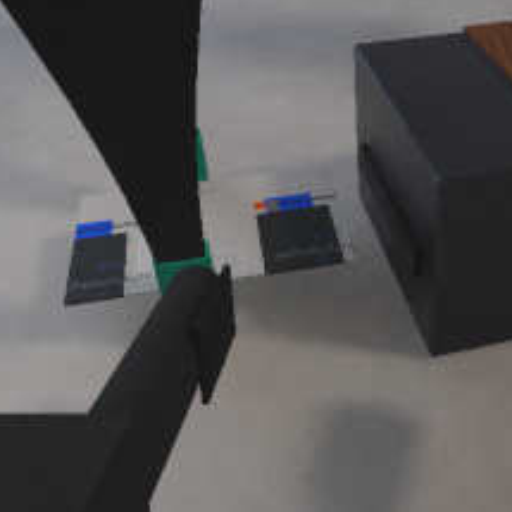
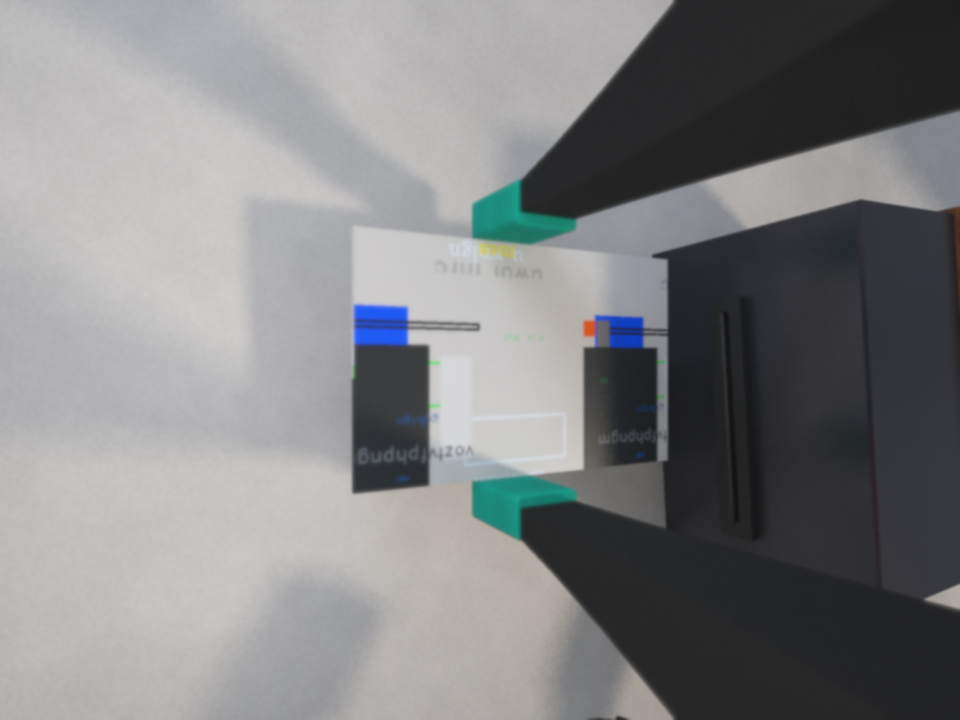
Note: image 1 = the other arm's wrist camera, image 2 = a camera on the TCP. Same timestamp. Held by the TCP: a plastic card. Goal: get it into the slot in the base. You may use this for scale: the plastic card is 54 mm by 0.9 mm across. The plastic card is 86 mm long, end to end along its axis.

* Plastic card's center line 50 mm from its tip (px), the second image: [506, 360]
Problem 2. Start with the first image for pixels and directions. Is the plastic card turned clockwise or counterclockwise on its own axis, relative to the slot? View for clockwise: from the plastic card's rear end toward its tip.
Clockwise
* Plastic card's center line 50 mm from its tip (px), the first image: [189, 230]
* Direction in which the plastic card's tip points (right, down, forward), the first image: [0.97, -0.14, 0.18]
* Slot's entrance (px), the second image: [729, 417]
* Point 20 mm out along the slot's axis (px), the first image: [322, 214]
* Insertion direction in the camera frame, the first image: [0.96, -0.16, 0.21]
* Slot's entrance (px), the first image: [384, 204]
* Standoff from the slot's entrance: 11 mm
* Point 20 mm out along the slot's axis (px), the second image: [674, 424]
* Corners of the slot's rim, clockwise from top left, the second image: [721, 316], [727, 315], [737, 519], [732, 518]
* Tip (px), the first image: [340, 209]
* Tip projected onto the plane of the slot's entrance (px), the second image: [695, 358]
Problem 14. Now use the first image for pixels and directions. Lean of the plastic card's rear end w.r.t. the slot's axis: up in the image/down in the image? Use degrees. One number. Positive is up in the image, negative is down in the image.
1
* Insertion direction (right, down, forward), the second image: [0.88, -0.04, 0.47]
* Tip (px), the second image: [666, 360]
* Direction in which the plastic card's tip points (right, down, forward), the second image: [0.89, 0.00, 0.46]
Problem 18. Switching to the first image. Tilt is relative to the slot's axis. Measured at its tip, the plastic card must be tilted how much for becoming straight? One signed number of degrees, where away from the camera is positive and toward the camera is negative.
+2°
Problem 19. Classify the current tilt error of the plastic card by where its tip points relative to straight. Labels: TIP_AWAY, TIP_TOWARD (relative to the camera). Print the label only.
TIP_TOWARD
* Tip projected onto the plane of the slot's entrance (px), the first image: [371, 204]
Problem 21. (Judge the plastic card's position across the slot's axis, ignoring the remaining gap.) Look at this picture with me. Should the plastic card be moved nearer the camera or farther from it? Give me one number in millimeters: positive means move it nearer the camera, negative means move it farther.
+19 mm
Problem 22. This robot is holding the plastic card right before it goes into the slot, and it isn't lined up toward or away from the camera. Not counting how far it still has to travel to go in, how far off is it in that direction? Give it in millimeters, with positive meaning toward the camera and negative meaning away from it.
-19 mm
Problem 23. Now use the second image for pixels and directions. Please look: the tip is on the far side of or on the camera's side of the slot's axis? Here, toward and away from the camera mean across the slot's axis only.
Far side
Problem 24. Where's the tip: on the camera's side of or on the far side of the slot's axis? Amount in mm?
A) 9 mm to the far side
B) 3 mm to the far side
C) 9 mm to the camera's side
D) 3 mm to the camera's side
A
